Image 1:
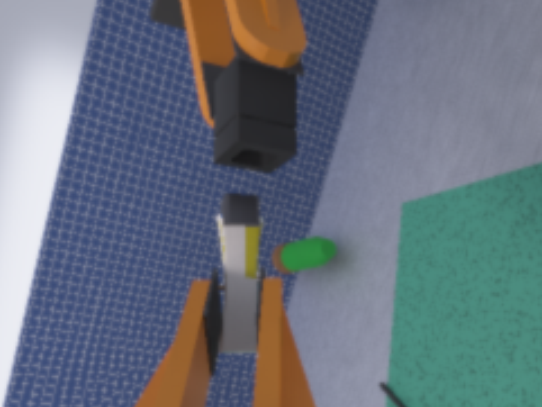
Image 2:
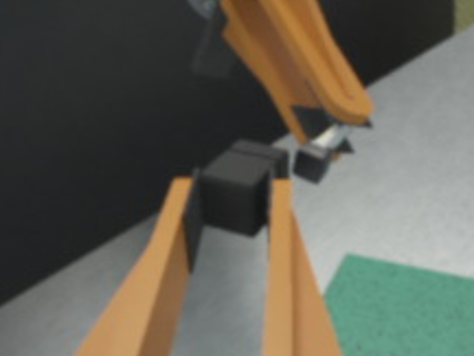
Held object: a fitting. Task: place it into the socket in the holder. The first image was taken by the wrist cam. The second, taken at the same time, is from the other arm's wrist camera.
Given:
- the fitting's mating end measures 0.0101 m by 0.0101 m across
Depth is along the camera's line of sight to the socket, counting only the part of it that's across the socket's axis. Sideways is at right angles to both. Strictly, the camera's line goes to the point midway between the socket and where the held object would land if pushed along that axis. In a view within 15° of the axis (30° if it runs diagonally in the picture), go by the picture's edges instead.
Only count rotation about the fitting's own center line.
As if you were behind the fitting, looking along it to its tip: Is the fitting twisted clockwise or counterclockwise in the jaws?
clockwise
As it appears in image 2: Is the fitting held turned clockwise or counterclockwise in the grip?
counterclockwise
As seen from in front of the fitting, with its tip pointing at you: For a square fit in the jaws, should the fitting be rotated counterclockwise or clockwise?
clockwise
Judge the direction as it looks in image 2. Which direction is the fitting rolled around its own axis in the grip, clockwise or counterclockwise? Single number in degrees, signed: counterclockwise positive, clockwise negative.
15
